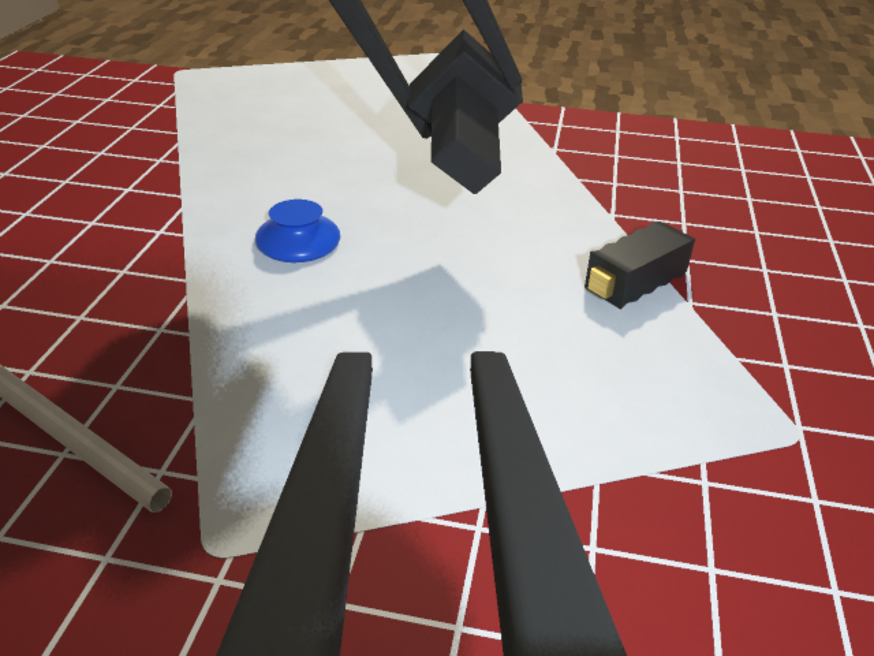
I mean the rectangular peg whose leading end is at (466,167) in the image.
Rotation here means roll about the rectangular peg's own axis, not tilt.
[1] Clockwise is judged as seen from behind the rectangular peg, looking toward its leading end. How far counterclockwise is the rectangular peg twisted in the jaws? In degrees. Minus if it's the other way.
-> -14
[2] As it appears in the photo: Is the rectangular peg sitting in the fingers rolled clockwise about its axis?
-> no
